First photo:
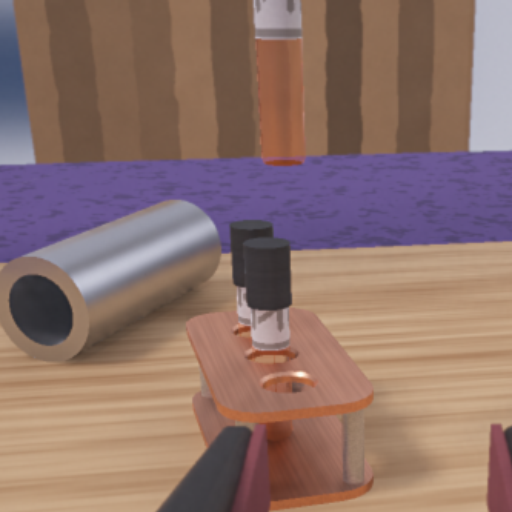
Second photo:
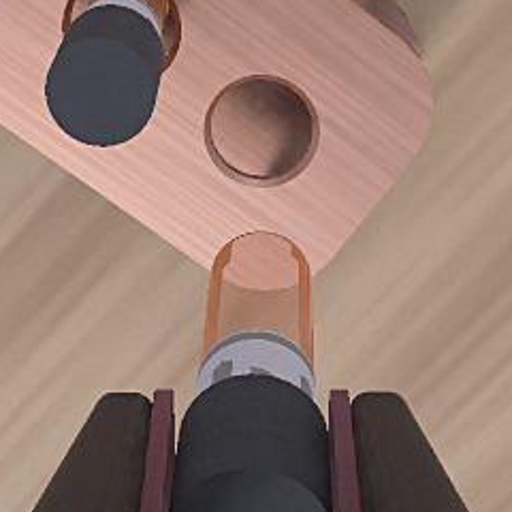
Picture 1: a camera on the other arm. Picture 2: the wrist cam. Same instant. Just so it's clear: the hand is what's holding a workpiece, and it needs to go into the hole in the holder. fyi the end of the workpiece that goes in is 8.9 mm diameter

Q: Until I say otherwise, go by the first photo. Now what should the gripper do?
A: It's lined up and straight, so guide it straight in.
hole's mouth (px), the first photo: (288, 382)
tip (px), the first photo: (283, 162)
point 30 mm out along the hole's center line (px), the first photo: (283, 249)
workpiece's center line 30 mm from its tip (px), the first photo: (277, 1)
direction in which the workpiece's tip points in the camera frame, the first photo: [-0.01, 0.90, 0.43]
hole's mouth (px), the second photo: (261, 132)
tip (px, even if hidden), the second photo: (260, 275)
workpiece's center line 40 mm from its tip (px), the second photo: (251, 485)
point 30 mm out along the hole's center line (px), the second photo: (260, 218)
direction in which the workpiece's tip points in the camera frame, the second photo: [0.01, -0.44, 0.90]
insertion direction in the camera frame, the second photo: [0.00, -0.44, 0.90]
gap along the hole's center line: 48 mm
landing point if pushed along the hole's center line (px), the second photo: (262, 125)
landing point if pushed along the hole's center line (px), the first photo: (291, 381)
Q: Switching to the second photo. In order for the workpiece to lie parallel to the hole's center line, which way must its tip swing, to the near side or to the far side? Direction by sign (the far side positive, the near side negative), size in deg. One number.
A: 0
